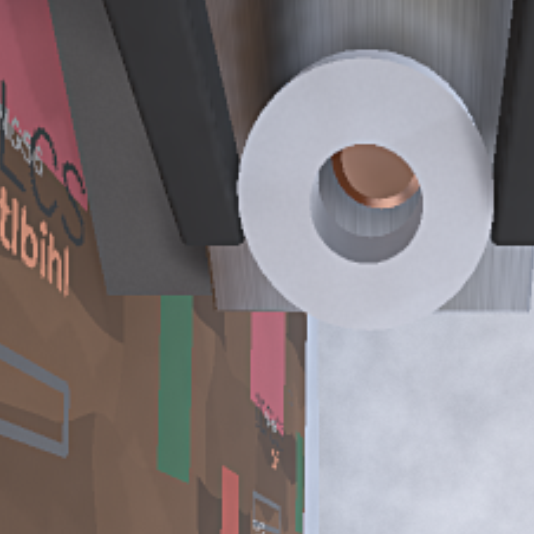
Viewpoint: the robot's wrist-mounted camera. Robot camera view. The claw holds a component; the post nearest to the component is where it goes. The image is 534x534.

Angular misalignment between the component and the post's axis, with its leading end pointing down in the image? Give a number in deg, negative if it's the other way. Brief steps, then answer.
Leading end at (369, 183)
10 mm back along its center line: (367, 197)
If it were straight, that would be at (366, 197)
The difference has a component of 0.0 px down in the image
At about 6.75 px/mm, that's 0.0 / 6.75 = 0.0 mm
Its rear end leans asin(0.0 / 10) = 0° that way
So: 0
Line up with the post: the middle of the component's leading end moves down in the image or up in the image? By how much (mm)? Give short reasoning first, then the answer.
Leading end at (369, 183), post at (379, 159)
Gap along the axis ≈ 3.0 mm
Pushed straight on, it lands at (370, 180)
Its miss has a component of 21.1 px down in the image
Scale that way ≈ 6.4 px/mm
Offset = 21.1 / 6.4 = 3.3 mm
So: Up, 3.3 mm
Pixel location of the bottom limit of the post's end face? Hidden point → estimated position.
(380, 199)
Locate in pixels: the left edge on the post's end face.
(341, 159)
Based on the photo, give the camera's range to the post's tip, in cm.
15.4 cm
